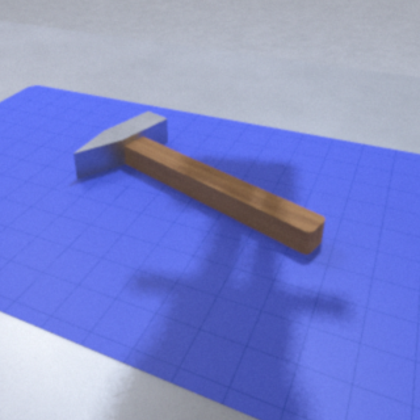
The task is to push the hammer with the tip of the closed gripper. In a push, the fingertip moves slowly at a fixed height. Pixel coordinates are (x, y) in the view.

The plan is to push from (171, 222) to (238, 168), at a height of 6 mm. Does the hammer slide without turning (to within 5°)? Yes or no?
No
